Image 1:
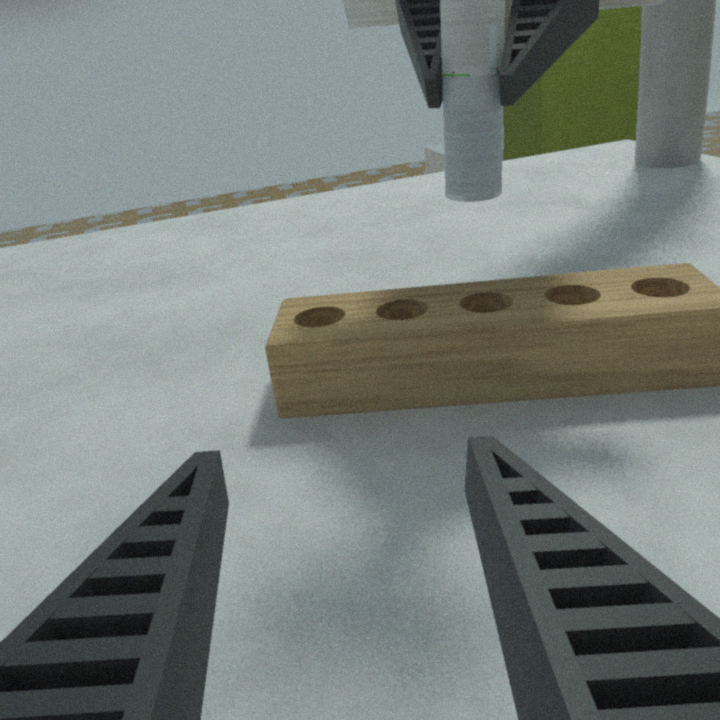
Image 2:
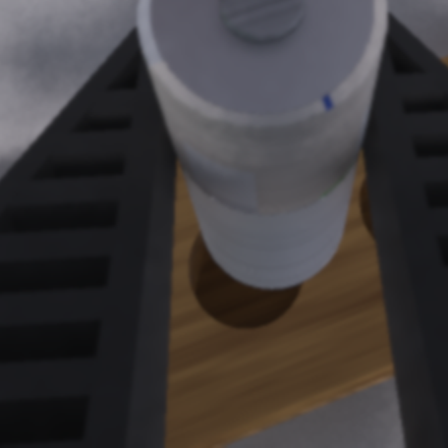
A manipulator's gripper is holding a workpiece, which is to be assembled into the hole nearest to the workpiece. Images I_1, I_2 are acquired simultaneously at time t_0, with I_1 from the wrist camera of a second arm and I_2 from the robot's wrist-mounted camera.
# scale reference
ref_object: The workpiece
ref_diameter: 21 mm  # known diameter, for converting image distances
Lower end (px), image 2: (272, 212)
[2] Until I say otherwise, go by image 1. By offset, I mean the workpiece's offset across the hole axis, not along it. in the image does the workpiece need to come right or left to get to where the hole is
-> right
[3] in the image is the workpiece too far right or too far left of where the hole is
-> too far left
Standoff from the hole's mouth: 43 mm
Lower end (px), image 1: (473, 194)
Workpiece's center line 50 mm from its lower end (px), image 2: (266, 89)
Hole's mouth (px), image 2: (246, 265)
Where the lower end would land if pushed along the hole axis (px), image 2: (267, 265)
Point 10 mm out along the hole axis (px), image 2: (246, 255)
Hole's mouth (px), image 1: (486, 302)
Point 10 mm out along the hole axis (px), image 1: (485, 278)
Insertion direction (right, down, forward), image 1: [0.11, 0.89, 0.45]
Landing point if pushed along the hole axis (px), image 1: (476, 301)
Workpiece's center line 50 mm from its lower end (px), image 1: (472, 48)
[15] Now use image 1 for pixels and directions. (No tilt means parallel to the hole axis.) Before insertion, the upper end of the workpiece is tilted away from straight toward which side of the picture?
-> Right
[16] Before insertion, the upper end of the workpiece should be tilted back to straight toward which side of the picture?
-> Left
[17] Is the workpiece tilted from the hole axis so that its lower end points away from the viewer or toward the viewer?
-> Away
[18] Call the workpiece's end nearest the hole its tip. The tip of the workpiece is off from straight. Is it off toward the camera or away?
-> away
